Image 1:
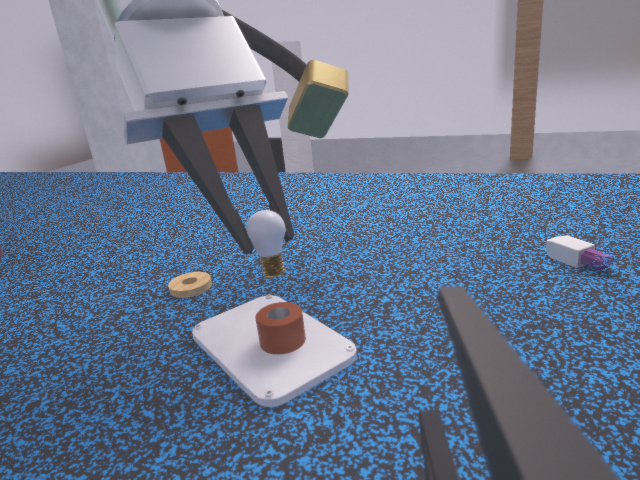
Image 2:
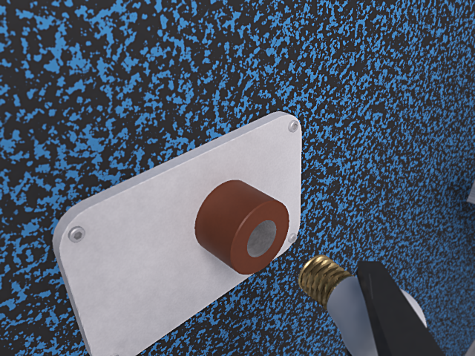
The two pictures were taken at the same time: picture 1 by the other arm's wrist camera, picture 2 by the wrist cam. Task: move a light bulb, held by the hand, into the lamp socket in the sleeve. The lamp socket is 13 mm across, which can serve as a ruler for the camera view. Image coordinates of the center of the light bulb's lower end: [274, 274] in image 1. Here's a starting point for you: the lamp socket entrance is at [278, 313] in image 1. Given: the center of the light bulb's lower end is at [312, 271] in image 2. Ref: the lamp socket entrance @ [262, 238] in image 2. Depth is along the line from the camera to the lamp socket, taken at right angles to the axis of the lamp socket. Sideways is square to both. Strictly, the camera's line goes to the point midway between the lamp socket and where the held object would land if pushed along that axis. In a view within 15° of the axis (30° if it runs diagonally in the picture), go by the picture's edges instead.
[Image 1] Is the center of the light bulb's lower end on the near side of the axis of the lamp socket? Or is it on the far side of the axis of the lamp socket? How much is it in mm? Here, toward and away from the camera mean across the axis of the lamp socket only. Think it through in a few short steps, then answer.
Image 1: leading end at [274, 274], lamp socket at [278, 313]
Image 2: leading end at [312, 271], lamp socket at [262, 238]
Let g be the gap along the axis, d the offset away from image 1's camera, and s the offset to the right in image 1
s ≈ 1.0 mm
In image 1 it looks 21.0 mm out along the axis: 0.87 g + 0.5 d = 21.0
In image 2 it looks 16.9 mm out along the axis: 0.83 g - 0.52 d - 0.21 s = 16.9
Solving: g = 22.5 mm, d = 2.9 mm
Answer: 2.9 mm to the far side
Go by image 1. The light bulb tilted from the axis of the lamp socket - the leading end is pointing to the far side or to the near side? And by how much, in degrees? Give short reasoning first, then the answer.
Leading end at [274, 274]
30 mm back along its center line: [264, 220]
If it were straight, that would be at [266, 221]
The difference has a component of 2.2 px to the far side
At about 0.61 px/mm, that's 2.2 / 0.61 = 3.6 mm
Its rear end leans asin(3.6 / 30) = 7° that way, so its leading end points to the near side
Answer: 7° to the near side
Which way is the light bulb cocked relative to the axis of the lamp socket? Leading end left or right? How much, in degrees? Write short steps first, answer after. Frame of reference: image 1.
Leading end at [274, 274]
30 mm back along its center line: [264, 220]
If it were straight, that would be at [266, 221]
The difference has a component of 2.6 px left
At about 1.94 px/mm, that's 2.6 / 1.94 = 1.3 mm
Its rear end leans asin(1.3 / 30) = 2° that way, so its leading end points right
Answer: 2° right
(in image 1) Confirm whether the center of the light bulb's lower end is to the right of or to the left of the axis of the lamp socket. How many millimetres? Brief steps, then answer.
Leading end at [274, 274], lamp socket at [278, 313]
Gap along the axis ≈ 22.5 mm
Pushed straight in, it lands at [280, 310]
Its miss has a component of 1.9 px right
Scale that way ≈ 1.81 px/mm
Offset = 1.9 / 1.81 = 1.0 mm
Answer: 1.0 mm right
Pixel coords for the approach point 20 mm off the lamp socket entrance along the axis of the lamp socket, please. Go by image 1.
[273, 281]
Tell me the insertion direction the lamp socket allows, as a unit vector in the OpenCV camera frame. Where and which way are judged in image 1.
[0.10, 0.92, 0.37]
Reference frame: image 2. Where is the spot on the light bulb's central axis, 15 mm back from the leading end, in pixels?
[352, 302]
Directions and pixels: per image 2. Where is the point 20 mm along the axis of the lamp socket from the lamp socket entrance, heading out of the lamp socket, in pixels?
[310, 269]
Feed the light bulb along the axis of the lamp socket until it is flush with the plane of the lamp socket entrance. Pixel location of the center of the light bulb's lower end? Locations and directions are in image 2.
[256, 236]
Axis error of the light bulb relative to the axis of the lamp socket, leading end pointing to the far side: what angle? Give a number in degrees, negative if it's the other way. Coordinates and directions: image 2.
5
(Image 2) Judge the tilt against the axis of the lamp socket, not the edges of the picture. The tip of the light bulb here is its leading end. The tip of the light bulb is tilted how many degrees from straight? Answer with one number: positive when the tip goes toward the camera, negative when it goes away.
-5°
